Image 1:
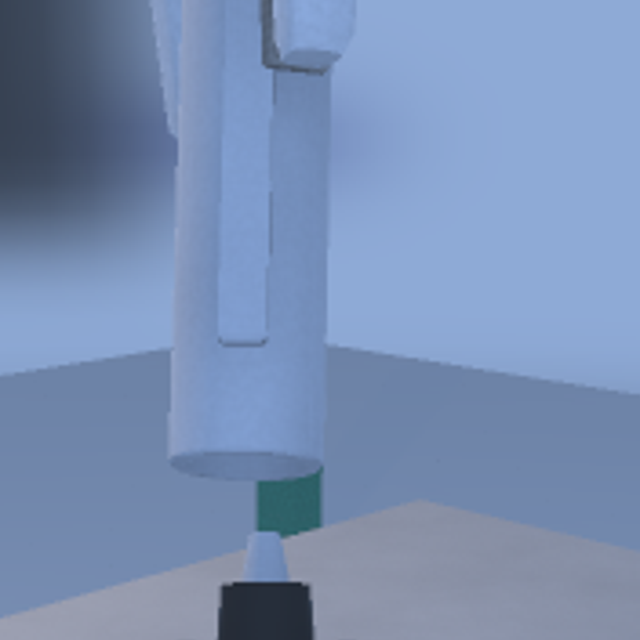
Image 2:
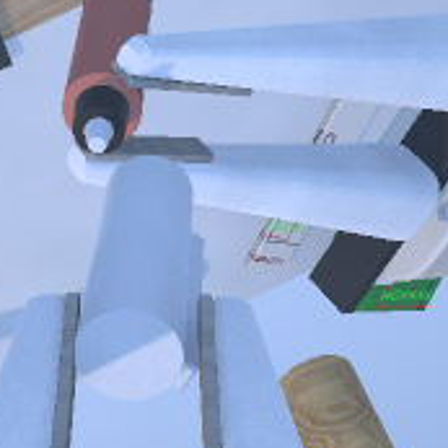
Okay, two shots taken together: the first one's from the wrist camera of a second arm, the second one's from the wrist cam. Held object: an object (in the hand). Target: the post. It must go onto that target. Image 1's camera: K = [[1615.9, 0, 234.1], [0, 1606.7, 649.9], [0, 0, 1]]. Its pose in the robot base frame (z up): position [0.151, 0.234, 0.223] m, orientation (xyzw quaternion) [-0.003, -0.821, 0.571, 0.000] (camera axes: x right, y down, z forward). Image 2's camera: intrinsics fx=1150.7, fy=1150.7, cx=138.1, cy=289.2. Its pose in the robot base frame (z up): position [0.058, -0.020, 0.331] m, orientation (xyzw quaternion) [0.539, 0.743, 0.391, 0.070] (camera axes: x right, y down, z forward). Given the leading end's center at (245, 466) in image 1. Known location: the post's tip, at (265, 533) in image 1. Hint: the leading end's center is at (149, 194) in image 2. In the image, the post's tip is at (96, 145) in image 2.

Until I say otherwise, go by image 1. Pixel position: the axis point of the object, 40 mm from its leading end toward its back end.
(255, 72)
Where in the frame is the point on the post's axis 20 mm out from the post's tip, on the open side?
(264, 343)
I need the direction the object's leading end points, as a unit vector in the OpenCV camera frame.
[-0.03, 1.00, -0.09]
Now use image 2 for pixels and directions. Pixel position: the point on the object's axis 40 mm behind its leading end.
(133, 320)
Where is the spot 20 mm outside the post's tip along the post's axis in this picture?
(88, 202)
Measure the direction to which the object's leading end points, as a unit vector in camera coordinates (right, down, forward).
[0.07, -0.52, 0.85]
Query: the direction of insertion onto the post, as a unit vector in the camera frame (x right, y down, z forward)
[0.04, -0.56, 0.83]
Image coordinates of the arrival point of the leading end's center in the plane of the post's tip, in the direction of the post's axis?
(150, 179)
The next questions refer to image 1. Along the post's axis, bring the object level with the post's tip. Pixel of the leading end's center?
(246, 520)
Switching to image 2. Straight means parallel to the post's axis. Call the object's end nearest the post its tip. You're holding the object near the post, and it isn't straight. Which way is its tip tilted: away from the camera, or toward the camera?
away
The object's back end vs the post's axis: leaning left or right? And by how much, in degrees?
left, 2.0°
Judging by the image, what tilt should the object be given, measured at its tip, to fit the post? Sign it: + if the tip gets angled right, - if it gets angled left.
-2.0°
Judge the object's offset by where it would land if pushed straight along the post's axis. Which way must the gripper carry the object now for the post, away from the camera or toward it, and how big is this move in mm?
Toward the camera, 5.6 mm.
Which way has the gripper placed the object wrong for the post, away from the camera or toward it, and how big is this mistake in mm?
Away from the camera, 5.6 mm.
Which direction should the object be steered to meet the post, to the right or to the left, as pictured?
It should be steered to the left.
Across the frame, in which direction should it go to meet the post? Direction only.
left
